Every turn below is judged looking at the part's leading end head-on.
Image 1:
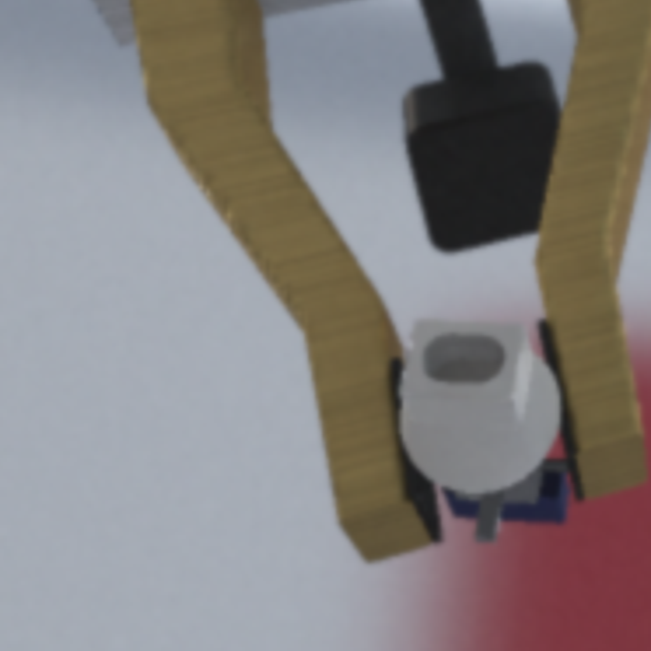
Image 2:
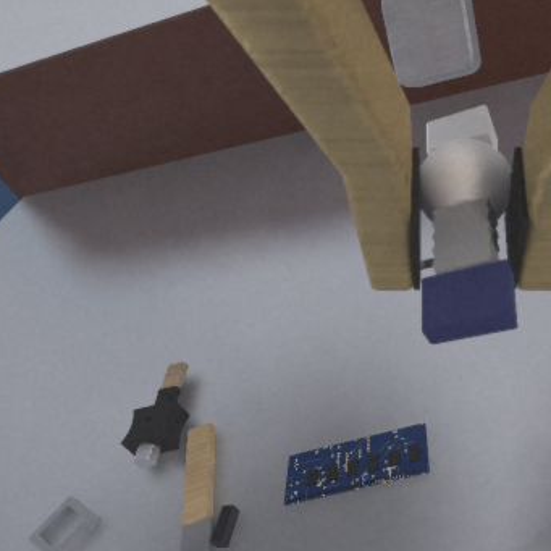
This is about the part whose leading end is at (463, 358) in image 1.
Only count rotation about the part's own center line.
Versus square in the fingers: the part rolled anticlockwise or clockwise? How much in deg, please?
20 degrees clockwise

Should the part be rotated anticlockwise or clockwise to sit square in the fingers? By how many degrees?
20 degrees anticlockwise
